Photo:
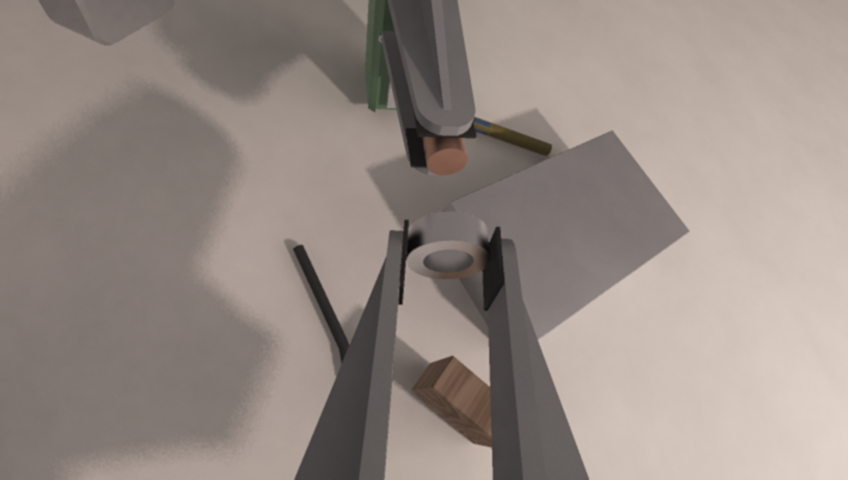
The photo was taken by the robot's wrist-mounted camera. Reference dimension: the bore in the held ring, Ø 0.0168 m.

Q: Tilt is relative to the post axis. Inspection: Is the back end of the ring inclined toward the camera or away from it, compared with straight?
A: The back end is inclined 3.7° toward the camera.

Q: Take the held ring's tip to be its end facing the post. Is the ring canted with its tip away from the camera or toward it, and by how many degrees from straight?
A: Tip away from the camera, 3.7°

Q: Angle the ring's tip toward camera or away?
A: toward

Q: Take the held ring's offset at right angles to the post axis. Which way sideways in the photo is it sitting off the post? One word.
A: left

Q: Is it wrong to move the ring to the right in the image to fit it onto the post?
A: No

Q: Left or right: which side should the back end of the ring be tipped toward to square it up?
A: Right

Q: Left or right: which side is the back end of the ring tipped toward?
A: Left

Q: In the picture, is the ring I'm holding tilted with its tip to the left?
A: No
